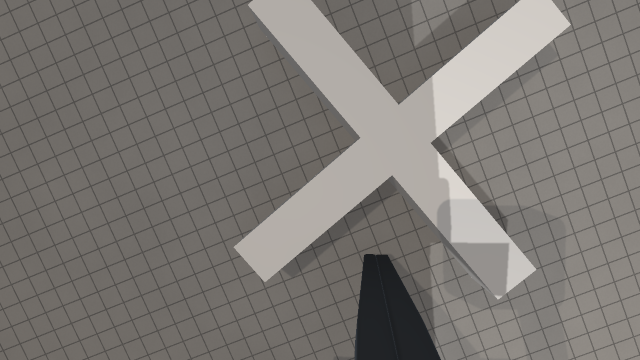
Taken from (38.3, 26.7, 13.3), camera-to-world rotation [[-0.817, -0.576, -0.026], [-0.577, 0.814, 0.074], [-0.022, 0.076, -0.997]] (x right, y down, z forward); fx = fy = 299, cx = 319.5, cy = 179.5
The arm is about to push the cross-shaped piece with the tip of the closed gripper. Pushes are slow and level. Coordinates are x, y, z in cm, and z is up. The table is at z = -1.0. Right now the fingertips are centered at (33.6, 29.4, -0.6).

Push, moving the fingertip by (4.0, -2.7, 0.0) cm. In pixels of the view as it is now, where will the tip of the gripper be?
(339, 166)

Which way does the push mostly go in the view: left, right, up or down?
up

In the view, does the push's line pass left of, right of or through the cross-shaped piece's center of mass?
Left of it

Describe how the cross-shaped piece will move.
It slides, and turns clockwise by about 15° (seen from above).
